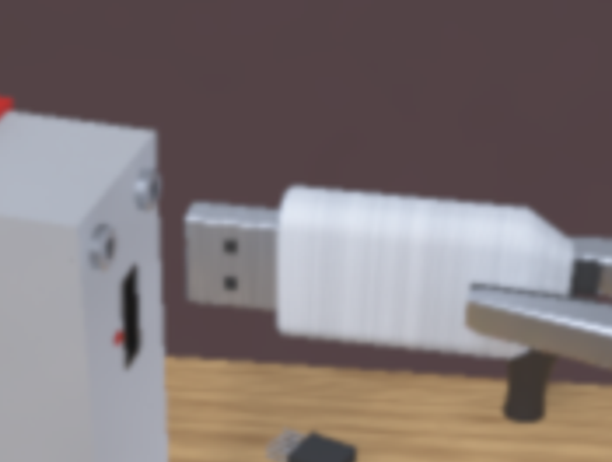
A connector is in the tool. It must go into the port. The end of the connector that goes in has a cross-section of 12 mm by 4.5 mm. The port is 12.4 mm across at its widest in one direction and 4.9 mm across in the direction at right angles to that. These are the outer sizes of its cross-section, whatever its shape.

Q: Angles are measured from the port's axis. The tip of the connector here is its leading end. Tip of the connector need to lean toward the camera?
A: No
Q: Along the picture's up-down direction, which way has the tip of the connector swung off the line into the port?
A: Downward
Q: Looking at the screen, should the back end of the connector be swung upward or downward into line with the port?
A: downward
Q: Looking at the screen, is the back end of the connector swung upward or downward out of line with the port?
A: upward
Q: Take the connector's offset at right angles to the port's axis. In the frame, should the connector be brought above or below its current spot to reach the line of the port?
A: Below
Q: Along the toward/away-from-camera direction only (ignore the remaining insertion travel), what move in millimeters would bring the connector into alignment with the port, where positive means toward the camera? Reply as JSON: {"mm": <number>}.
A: {"mm": -6}
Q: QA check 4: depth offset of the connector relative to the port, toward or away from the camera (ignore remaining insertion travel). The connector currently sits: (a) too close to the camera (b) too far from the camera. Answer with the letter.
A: a
